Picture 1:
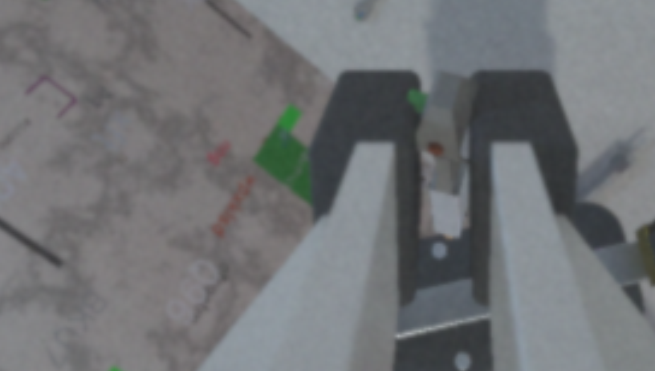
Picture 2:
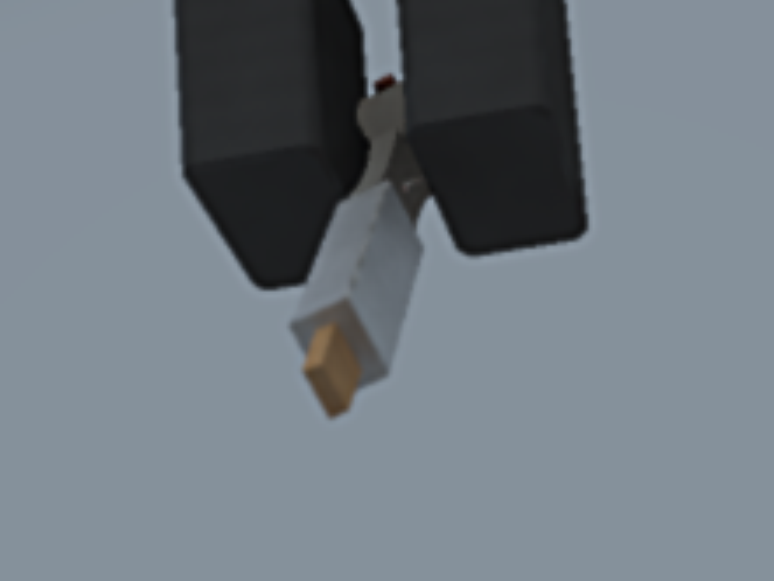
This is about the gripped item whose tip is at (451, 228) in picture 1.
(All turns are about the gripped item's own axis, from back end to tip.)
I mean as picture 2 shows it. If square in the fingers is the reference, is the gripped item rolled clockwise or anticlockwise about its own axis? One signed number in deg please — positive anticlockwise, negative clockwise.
16
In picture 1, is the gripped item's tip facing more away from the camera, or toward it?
Away
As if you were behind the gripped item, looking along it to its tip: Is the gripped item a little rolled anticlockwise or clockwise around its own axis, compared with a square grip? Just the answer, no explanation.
Clockwise
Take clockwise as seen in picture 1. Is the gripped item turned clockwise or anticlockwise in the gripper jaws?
Clockwise
